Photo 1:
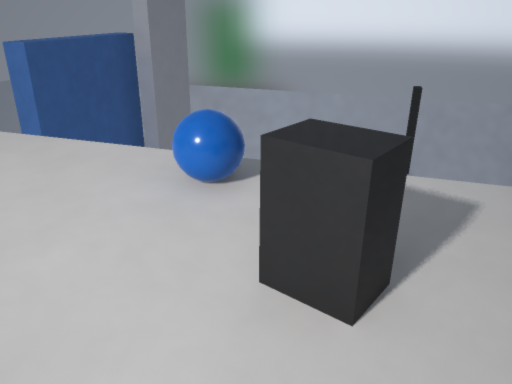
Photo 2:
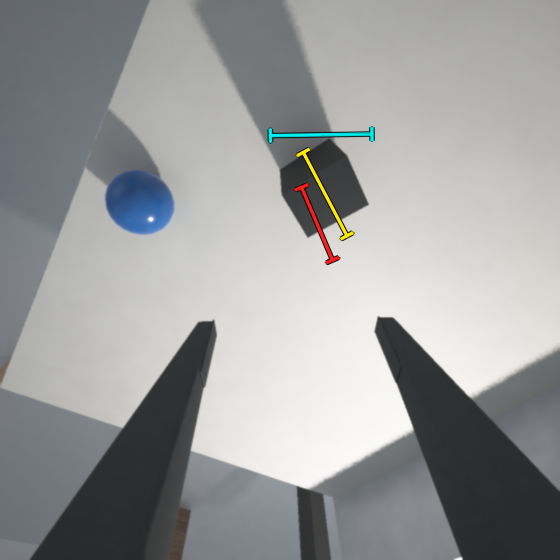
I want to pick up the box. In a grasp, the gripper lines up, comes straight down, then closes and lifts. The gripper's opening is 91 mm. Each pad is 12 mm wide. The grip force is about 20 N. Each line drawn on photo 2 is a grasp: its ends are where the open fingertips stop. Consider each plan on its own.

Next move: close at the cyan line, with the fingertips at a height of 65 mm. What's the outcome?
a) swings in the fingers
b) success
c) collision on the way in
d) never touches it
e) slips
d

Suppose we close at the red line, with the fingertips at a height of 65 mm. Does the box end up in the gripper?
No.
